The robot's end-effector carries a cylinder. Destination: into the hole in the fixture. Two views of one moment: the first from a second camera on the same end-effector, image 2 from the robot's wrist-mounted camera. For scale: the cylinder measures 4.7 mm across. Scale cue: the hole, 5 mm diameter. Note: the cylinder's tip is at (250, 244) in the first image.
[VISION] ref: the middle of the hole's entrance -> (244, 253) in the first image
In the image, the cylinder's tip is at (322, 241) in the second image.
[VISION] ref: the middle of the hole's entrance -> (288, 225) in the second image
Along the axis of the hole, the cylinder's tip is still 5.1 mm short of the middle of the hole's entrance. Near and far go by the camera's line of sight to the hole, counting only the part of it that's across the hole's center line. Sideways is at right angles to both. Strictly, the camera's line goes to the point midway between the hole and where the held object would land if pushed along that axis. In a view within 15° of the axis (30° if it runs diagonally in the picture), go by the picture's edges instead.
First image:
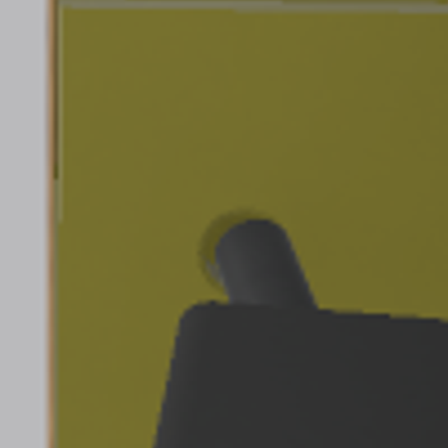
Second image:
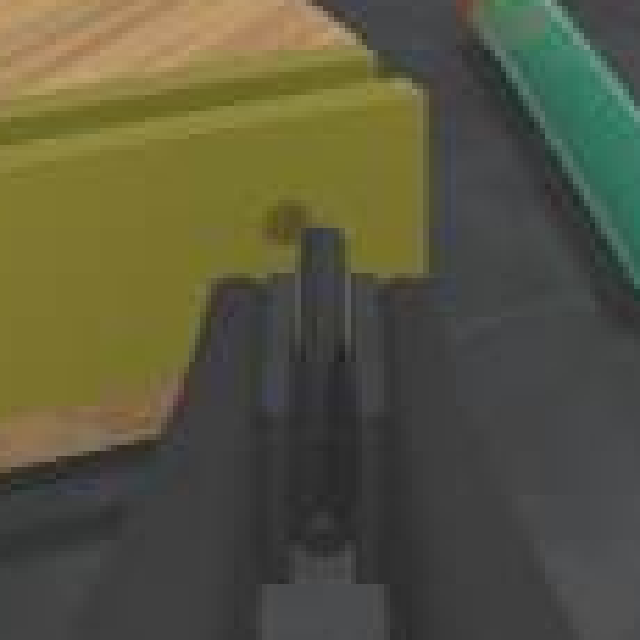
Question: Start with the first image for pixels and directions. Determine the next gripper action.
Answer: Swing the cylinder's rear end 7° left and 22° toward the top of the picture, pivoting on its leading end. Shift the cylinder 1.7 mm toward the bottom of the picture. Then slide it straight in.
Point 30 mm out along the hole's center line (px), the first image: (306, 390)
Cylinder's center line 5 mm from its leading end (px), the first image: (269, 293)
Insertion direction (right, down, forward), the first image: [-0.13, -0.23, 0.96]
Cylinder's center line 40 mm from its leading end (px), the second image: (322, 524)
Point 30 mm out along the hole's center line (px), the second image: (412, 365)
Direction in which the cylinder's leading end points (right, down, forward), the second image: [0.00, -0.60, 0.80]
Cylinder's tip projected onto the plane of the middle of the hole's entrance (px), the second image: (303, 220)
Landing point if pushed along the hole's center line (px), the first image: (241, 227)
